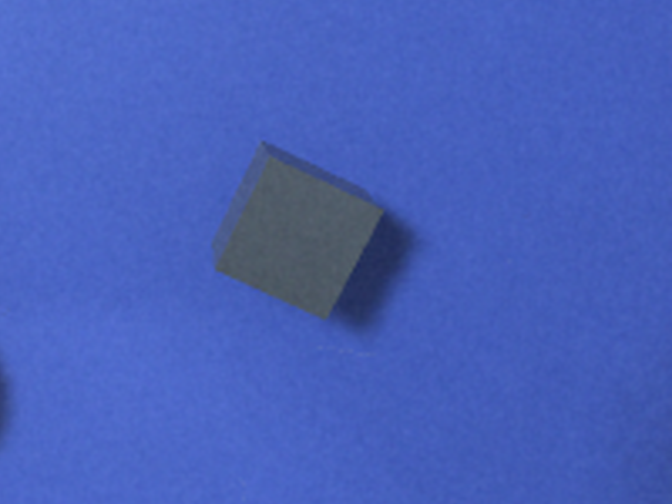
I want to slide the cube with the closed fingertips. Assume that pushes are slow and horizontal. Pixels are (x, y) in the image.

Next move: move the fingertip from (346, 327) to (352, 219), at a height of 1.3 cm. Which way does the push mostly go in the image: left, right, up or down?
up

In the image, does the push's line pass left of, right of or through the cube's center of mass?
Right of it

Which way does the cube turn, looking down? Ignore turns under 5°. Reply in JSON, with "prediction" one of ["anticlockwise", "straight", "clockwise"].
{"prediction": "anticlockwise"}
